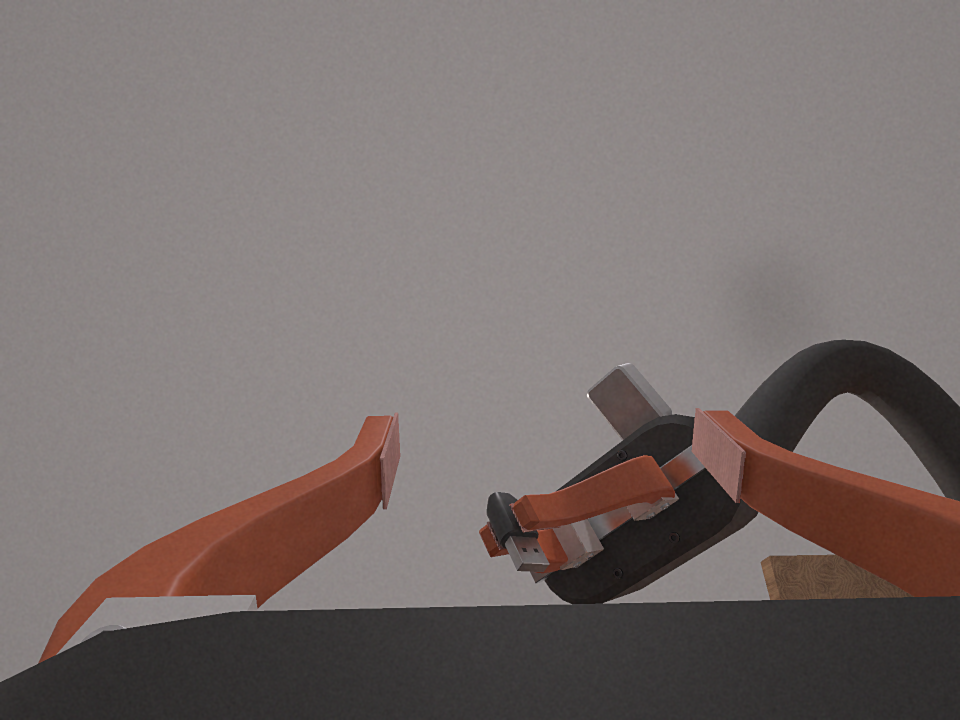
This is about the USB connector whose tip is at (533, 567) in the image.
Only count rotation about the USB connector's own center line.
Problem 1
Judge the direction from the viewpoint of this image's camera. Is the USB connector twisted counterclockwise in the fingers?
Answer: yes

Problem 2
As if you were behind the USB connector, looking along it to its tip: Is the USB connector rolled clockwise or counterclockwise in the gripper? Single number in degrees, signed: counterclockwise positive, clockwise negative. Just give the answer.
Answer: -11
